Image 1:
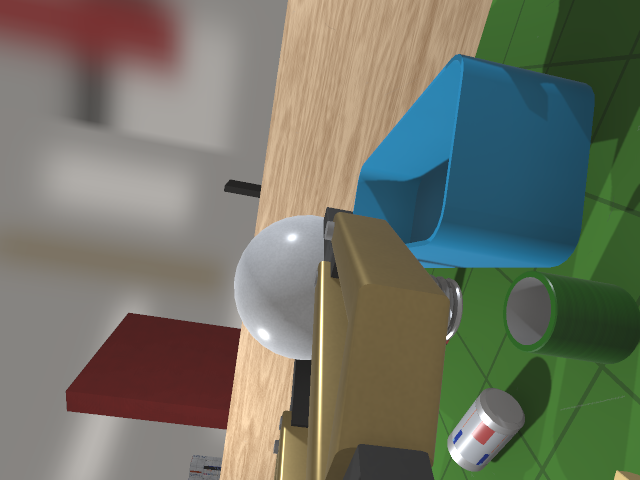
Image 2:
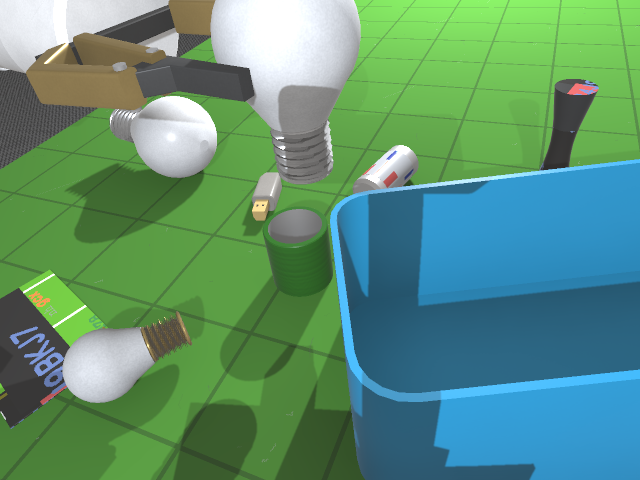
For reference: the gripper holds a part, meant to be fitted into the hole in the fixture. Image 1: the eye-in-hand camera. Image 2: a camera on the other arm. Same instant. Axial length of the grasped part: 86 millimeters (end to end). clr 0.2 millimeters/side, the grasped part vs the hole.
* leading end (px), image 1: (448, 309)
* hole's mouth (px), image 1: (526, 310)
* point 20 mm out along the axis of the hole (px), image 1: (478, 302)
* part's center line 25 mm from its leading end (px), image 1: (389, 299)
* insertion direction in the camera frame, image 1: [0.98, 0.17, 0.11]
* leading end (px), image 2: (305, 169)
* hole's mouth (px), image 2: (294, 225)
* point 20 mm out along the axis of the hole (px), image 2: (288, 191)
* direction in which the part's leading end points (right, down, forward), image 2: [0.10, 0.75, 0.65]
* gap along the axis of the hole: 28 mm
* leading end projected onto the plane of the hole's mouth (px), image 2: (312, 217)
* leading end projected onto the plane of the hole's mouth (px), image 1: (511, 319)
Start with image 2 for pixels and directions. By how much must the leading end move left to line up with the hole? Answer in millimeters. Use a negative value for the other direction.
9
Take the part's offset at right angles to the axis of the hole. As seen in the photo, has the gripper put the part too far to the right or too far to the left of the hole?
It has put it too far to the right.
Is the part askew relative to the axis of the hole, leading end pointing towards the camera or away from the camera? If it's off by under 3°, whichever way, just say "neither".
neither
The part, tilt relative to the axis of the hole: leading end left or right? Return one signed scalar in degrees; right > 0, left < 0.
0
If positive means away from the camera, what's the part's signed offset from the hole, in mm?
+4 mm
